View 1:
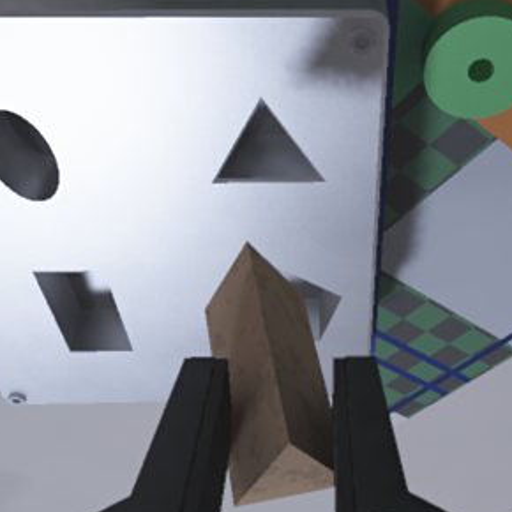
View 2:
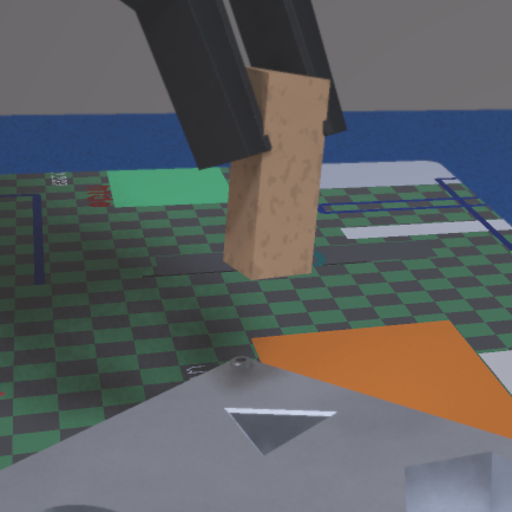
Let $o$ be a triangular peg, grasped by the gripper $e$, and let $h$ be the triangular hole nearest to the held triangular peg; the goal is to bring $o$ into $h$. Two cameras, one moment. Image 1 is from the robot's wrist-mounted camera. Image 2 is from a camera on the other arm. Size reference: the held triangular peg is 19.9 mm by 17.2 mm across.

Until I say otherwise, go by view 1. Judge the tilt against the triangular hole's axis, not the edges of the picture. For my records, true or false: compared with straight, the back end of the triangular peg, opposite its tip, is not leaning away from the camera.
True

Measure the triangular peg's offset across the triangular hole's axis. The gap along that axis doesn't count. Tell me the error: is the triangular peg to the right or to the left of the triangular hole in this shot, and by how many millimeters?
To the left, 1 millimeter

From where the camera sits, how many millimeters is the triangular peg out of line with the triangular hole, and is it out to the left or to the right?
1 mm, to the left

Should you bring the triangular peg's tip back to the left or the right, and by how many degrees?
The right, 11°

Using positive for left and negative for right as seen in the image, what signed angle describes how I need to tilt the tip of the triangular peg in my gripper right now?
-11°

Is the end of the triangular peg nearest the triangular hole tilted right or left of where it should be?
left
